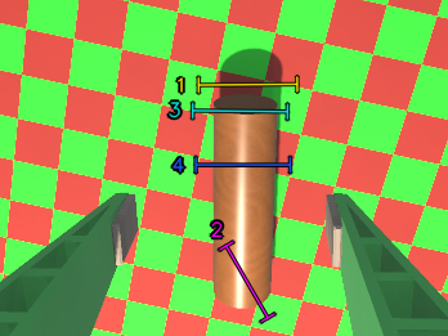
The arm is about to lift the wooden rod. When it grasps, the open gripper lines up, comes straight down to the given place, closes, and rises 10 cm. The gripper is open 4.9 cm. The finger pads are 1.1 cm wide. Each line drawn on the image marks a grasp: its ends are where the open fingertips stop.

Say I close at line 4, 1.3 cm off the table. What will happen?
It's held firmly, and lifts cleanly.
